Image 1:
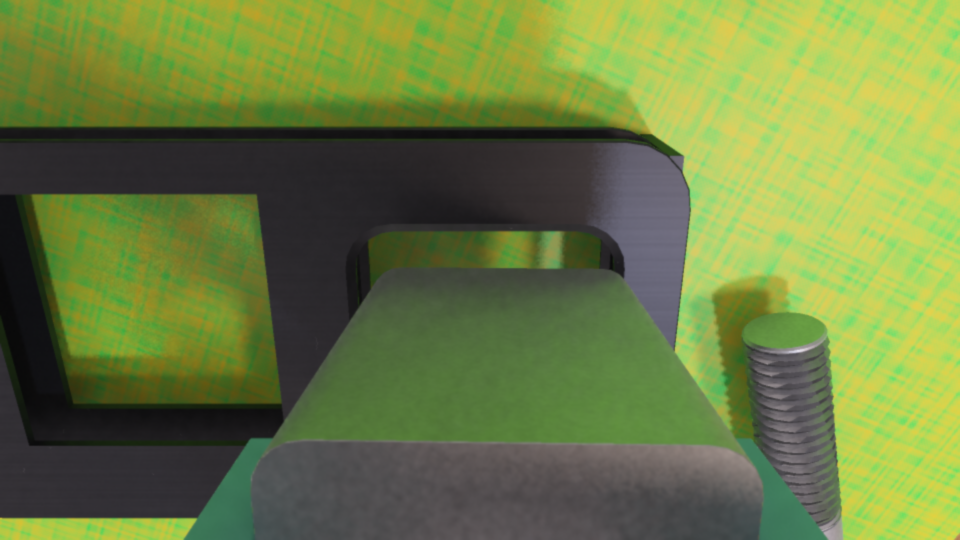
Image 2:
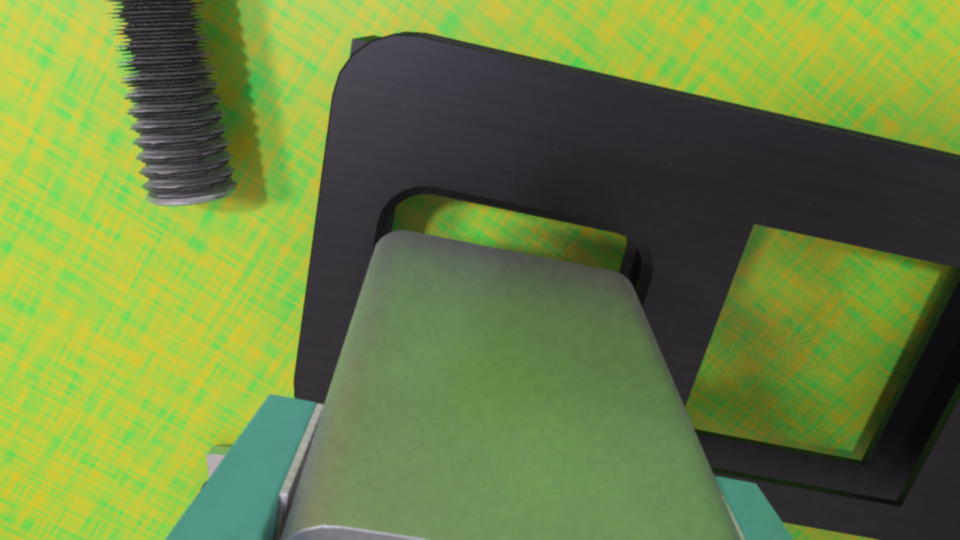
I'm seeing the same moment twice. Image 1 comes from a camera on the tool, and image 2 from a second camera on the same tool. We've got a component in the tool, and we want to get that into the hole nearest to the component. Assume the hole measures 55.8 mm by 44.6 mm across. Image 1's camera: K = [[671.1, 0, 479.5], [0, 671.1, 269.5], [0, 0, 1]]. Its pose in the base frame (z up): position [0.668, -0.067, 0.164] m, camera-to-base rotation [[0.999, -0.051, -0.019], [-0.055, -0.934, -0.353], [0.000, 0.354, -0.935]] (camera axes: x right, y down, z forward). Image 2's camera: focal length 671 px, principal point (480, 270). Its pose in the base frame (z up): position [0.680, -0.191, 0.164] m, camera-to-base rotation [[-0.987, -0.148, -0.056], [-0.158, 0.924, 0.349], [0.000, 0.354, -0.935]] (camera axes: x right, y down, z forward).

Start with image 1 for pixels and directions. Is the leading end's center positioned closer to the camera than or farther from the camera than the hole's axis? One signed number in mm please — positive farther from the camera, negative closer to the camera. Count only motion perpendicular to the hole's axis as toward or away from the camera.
0.3
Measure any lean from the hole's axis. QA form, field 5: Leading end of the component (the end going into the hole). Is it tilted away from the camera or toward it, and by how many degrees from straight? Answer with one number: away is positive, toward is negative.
6°
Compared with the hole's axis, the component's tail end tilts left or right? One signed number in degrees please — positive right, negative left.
-1
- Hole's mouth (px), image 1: (485, 329)
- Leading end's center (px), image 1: (500, 362)
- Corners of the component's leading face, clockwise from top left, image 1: (371, 266), (631, 268), (620, 451), (379, 448)
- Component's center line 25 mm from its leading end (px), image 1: (501, 420)
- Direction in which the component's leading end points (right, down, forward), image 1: [0.03, -0.25, 0.97]
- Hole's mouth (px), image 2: (501, 311)
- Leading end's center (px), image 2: (489, 338)
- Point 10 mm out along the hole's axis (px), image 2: (503, 331)
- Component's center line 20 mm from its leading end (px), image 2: (491, 401)
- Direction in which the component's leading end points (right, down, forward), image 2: [0.00, -0.46, 0.89]
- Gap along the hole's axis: 14.7 mm
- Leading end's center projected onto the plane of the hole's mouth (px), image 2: (488, 307)
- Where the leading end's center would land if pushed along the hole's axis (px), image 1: (498, 330)
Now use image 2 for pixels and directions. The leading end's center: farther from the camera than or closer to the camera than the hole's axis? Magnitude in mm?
1.0 mm closer
